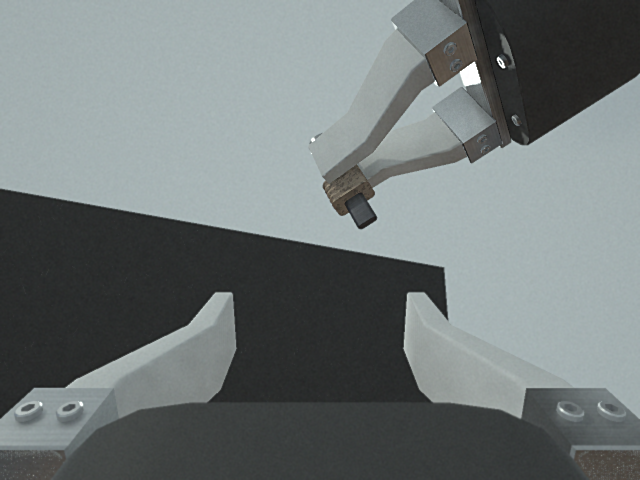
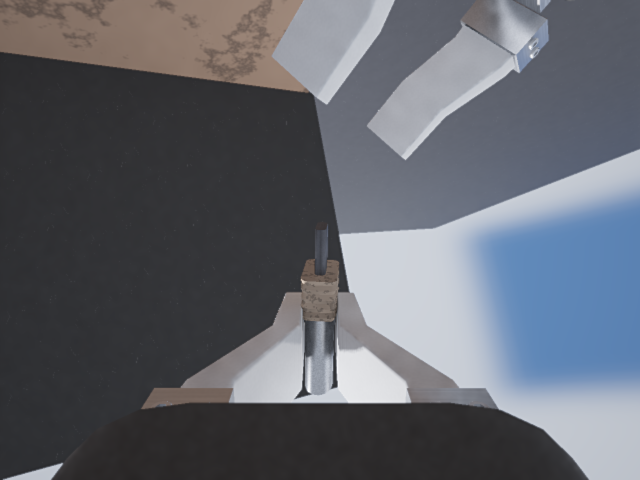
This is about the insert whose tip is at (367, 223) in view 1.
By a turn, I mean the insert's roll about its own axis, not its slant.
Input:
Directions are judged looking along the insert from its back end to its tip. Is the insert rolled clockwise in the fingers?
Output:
no
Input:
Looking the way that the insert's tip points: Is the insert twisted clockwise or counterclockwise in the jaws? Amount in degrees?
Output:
5.3° counterclockwise
